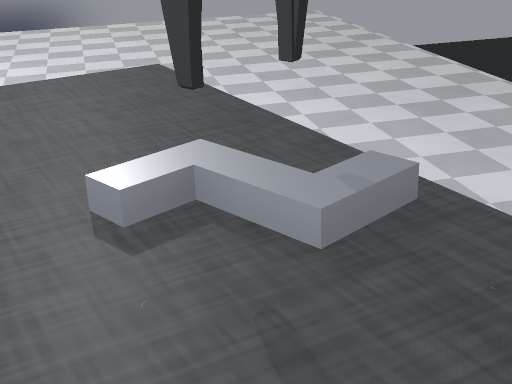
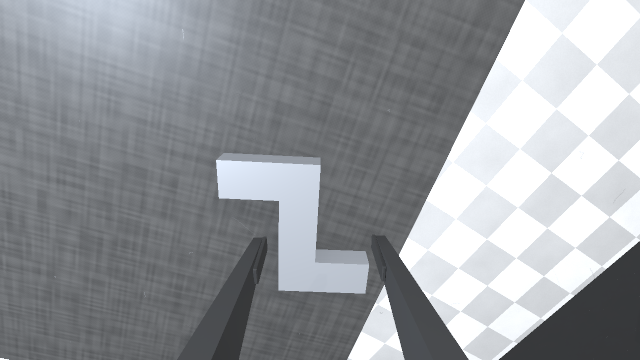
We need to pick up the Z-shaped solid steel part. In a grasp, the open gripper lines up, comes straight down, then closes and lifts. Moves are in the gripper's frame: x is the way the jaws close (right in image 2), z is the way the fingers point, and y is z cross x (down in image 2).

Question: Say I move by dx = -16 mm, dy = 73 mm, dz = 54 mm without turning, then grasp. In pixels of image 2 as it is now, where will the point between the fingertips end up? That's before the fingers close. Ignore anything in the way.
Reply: [301, 280]

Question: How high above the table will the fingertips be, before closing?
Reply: 5 mm

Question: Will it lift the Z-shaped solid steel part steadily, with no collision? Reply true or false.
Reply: false

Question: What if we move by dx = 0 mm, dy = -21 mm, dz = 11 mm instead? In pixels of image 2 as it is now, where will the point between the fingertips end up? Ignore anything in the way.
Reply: [318, 202]
